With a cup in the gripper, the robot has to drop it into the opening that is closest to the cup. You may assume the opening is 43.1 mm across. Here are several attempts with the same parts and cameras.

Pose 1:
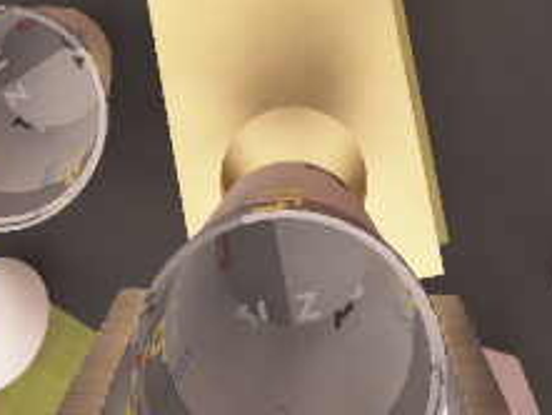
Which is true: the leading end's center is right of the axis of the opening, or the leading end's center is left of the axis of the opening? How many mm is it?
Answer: 0.0 mm

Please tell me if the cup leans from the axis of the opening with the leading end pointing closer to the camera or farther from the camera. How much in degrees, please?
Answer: 0°

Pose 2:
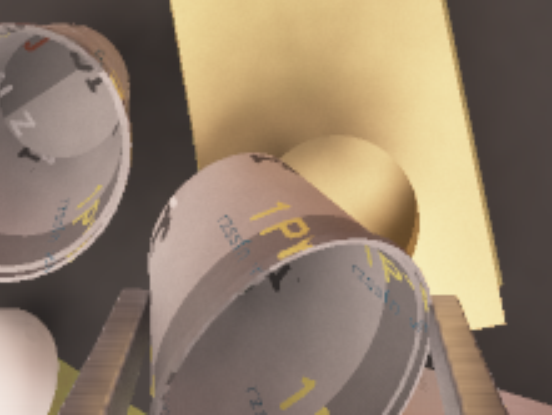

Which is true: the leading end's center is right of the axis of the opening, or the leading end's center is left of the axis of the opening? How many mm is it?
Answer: left, 26.9 mm

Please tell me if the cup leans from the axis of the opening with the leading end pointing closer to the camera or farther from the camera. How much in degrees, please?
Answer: closer, 14°

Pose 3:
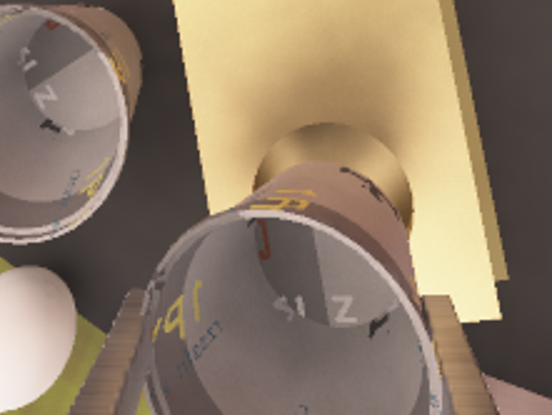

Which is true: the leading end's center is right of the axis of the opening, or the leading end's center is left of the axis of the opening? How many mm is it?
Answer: right, 0.4 mm

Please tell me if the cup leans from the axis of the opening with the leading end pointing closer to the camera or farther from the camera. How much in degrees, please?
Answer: closer, 2°
